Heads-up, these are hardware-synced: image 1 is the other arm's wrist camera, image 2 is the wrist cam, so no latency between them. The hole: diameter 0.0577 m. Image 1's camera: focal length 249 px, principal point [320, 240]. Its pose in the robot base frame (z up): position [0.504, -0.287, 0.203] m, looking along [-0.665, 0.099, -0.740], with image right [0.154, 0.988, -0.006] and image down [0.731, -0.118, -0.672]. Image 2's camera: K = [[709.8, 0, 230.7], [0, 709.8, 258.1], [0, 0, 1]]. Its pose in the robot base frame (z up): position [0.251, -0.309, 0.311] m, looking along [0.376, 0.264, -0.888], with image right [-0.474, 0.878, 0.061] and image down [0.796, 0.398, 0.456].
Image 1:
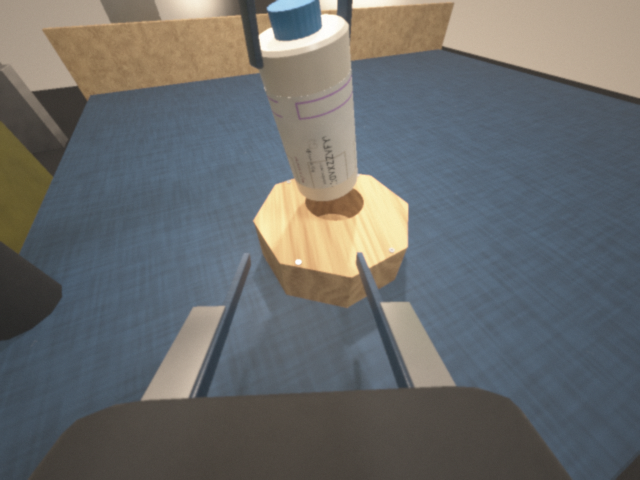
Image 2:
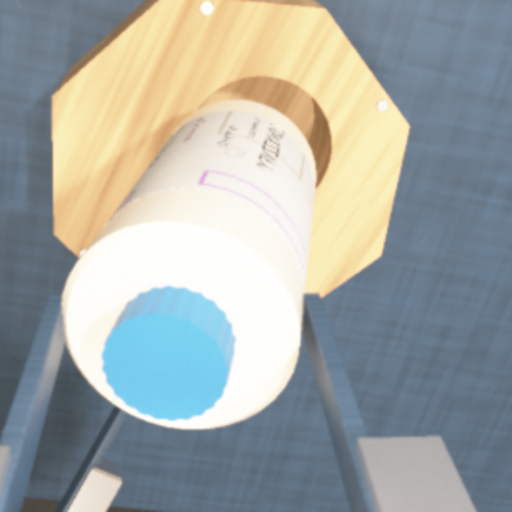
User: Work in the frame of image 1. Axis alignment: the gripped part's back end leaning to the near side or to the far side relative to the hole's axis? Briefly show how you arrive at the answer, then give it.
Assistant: If it were straight, the gripped part would be seen about 56° from end-on
It's seen about 49° from end-on
Its back end leans 56 - 49 = 7° to the near side, so its leading end points to the far side
Final answer: Near side

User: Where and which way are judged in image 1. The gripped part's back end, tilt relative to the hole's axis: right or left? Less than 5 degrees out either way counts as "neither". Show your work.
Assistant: Leading end at [326, 180]
50 mm back along its center line: [316, 127]
If it were straight, that would be at [327, 122]
The difference has a component of 10.8 px left
At about 1.37 px/mm, that's 10.8 / 1.37 = 7.9 mm
Its back end leans asin(7.9 / 50) = 9° that way, so its leading end points right
Final answer: Left

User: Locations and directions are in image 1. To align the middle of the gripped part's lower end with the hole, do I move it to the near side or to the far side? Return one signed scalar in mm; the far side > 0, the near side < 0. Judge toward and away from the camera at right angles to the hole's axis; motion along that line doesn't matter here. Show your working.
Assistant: Image 1: leading end at [326, 180], hole at [334, 200]
Image 2: leading end at [239, 174], hole at [258, 150]
Let g be the gap along the axis, d the offset away from image 1's camera, and s the offset to the right in image 1
s ≈ -7.6 mm
In image 1 it looks 17.4 mm out along the axis: 0.78 g + 0.62 d + 0.01 s = 17.4
In image 2 it looks -8.9 mm across the axis (right is positive): 0.84 d + 0.55 s = -8.9
Solving: g = 26.9 mm, d = -5.6 mm
Final answer: 5.6
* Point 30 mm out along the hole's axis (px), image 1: [335, 173]
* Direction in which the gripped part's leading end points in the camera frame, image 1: [0.17, 0.57, 0.80]
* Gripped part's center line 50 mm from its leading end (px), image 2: [216, 233]
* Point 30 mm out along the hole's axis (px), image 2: [266, 178]
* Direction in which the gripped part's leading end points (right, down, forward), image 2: [0.14, -0.45, 0.88]
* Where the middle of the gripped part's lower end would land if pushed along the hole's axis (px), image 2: [234, 150]
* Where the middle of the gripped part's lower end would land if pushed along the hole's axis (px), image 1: [326, 204]

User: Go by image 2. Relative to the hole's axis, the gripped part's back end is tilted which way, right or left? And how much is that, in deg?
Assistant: Left, 11 degrees

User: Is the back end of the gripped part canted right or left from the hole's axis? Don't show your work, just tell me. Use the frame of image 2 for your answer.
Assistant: Left
